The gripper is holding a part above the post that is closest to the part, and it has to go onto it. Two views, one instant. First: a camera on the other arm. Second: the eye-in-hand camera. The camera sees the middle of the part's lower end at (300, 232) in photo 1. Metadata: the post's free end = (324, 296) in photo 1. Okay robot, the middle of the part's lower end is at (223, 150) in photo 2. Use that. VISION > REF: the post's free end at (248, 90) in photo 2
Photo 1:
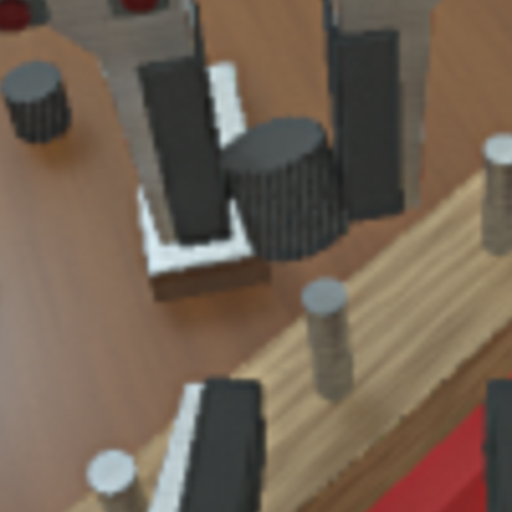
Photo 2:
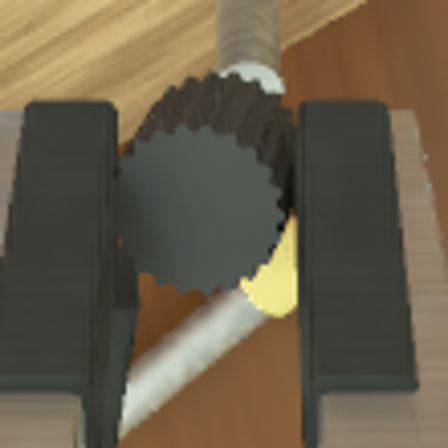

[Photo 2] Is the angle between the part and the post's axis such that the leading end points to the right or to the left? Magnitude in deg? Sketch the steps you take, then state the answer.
Leading end at (223, 150)
10 mm back along its center line: (204, 189)
If it were straight, that would be at (222, 221)
The difference has a component of 17.5 px to the left
At about 11.22 px/mm, that's 17.5 / 11.22 = 1.6 mm
Its back end leans asin(1.6 / 10) = 9° that way, so its leading end points to the right
Answer: Right, 9°

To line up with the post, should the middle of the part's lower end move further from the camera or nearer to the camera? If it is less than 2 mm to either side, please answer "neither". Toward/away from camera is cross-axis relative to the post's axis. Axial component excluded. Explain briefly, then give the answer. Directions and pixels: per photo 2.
Photo 2: leading end at (223, 150), post at (248, 90)
Photo 1: leading end at (300, 232), post at (324, 296)
Let g be the gap along the axis, d the offset away from photo 2's camera, and s the offset to the right in photo 2
s ≈ -2.4 mm
In photo 2 it looks 5.6 mm out along the axis: 0.61 g + 0.79 d + 0.01 s = 5.6
In photo 1 it looks 9.7 mm out along the axis: 0.61 g - 0.79 d + 0.04 s = 9.7
Solving: g = 12.6 mm, d = -2.6 mm
Answer: Further

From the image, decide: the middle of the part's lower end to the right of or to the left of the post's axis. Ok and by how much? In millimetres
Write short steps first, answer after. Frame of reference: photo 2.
Leading end at (223, 150), post at (248, 90)
Gap along the axis ≈ 12.7 mm
Pushed straight on, it lands at (224, 68)
Its miss has a component of 24.1 px to the left
Scale that way ≈ 10.01 px/mm
Offset = 24.1 / 10.01 = 2.4 mm
Answer: Left, 2.4 mm

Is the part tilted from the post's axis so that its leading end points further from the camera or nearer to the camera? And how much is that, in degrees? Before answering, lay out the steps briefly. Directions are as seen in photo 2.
Leading end at (223, 150)
10 mm back along its center line: (204, 189)
If it were straight, that would be at (222, 221)
The difference has a component of 27.3 px nearer to the camera
At about 8.57 px/mm, that's 27.3 / 8.57 = 3.2 mm
Its back end leans asin(3.2 / 10) = 19° that way, so its leading end points further from the camera
Answer: Further, 19°
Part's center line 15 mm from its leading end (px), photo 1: (271, 144)
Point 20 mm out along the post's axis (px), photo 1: (315, 209)
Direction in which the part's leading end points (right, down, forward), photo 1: [0.22, 0.81, 0.54]
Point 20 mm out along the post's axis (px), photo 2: (249, 223)
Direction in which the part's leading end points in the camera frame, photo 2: [0.15, -0.23, 0.96]
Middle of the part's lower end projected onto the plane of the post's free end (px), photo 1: (306, 285)

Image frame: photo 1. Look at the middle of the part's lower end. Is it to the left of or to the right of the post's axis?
Left
